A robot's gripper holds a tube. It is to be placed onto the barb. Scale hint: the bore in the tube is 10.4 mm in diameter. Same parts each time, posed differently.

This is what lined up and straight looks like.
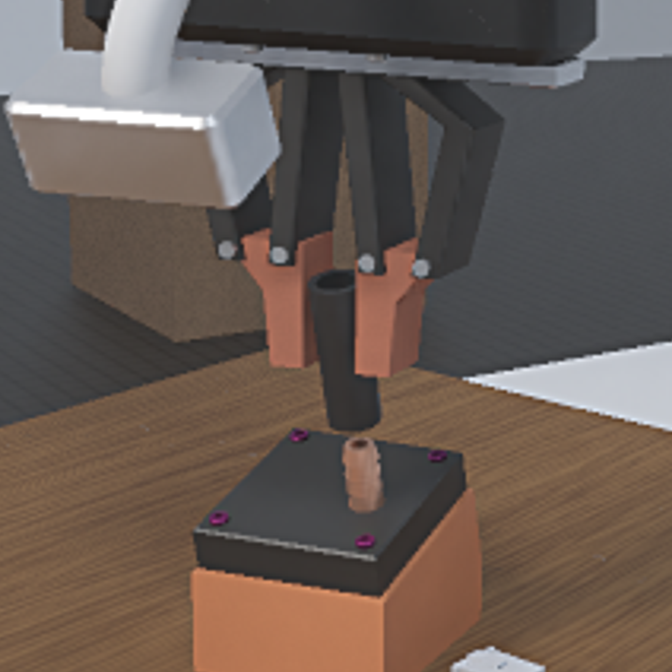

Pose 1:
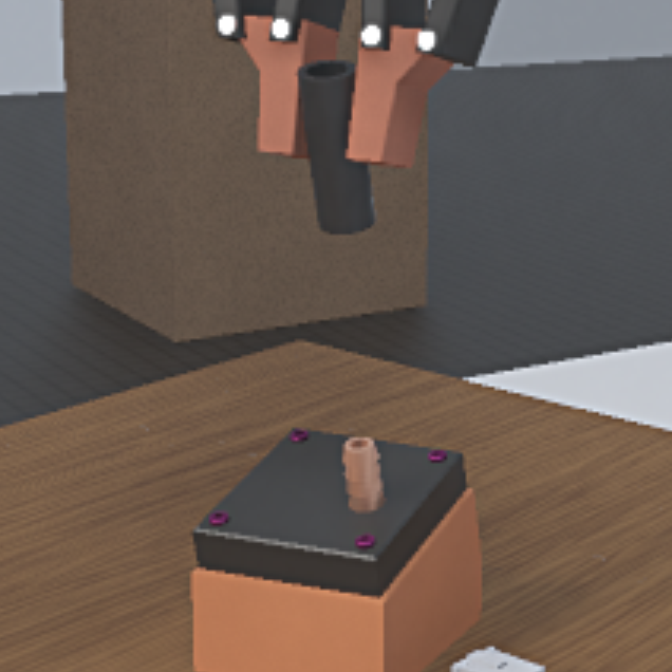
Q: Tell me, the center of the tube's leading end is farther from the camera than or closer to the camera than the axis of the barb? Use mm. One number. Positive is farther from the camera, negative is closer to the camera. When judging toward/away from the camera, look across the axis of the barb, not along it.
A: 0.3
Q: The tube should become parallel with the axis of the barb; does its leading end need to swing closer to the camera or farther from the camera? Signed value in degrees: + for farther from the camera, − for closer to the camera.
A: 0
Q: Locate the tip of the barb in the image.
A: [358, 444]

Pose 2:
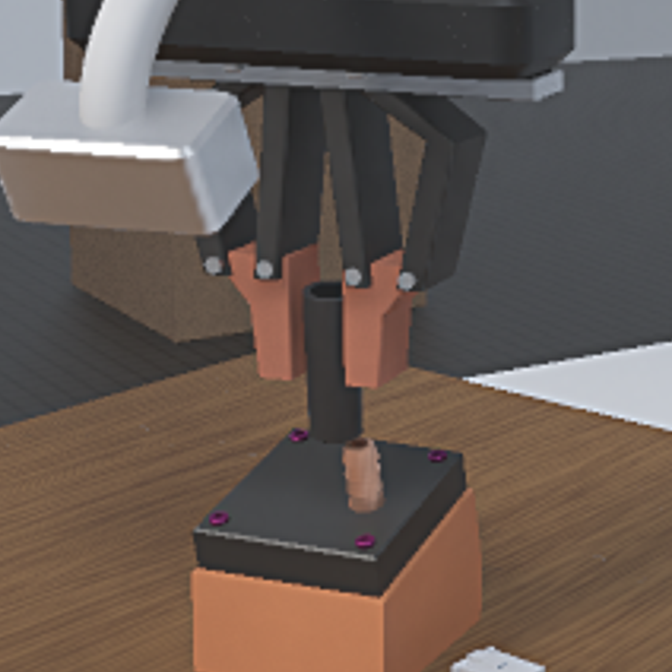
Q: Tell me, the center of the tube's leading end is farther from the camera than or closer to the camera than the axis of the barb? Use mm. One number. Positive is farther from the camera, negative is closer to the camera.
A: 5.8
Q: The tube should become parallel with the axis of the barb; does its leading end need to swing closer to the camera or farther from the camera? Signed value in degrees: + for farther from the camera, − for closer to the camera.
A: 3
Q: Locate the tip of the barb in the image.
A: [358, 444]
